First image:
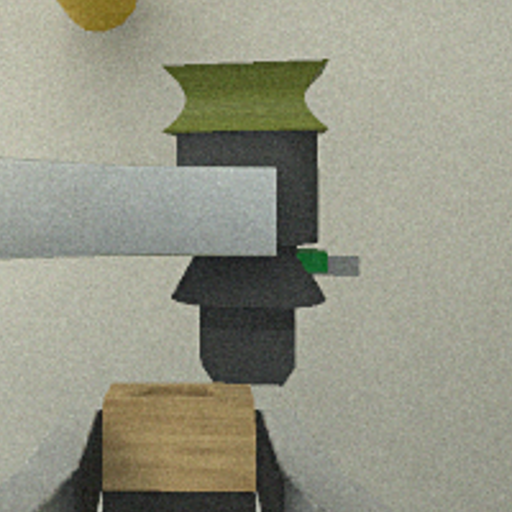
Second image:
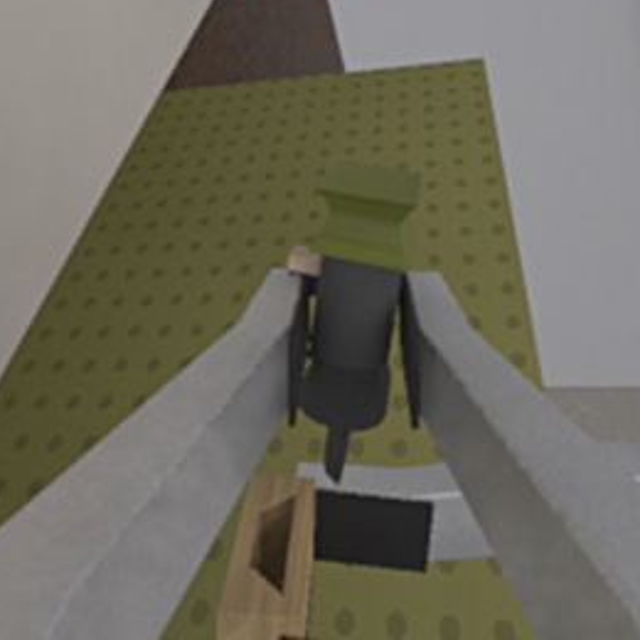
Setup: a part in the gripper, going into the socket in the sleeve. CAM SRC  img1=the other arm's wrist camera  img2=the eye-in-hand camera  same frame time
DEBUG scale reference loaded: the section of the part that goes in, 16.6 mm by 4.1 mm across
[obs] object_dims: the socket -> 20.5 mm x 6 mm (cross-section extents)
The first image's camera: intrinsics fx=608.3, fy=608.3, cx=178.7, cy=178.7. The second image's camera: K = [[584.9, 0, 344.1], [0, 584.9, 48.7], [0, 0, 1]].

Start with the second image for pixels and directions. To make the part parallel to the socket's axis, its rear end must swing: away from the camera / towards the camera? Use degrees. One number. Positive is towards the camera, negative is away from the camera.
-1

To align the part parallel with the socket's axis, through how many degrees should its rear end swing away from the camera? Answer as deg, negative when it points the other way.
1

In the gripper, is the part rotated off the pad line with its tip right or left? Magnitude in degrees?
Left, 7°

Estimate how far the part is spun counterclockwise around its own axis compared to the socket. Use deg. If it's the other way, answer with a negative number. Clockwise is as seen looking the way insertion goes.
-8

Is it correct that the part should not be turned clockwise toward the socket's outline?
Yes

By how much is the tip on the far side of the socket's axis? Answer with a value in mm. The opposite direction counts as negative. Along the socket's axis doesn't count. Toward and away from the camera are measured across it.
12

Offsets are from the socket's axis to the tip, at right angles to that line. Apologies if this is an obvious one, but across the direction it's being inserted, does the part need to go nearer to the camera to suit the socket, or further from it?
nearer

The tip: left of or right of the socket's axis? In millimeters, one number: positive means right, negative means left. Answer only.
11

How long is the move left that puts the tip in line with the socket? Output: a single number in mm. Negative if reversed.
11

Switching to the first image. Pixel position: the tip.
(248, 381)

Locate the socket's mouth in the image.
(179, 391)

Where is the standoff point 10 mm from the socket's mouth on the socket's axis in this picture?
(179, 338)

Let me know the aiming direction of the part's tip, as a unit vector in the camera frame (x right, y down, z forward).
[0.01, 1.00, 0.02]

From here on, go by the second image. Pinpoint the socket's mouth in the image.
(272, 535)

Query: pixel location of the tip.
(336, 461)

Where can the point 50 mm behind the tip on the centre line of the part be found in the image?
(371, 206)

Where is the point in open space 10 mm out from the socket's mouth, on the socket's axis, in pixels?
(275, 477)

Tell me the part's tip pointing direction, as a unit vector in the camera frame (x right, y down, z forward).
[-0.14, 0.99, 0.02]

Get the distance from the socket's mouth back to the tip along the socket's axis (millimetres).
4 mm

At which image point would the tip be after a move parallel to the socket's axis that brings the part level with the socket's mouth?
(335, 484)

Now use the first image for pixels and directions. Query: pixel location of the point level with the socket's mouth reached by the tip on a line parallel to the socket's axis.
(248, 407)
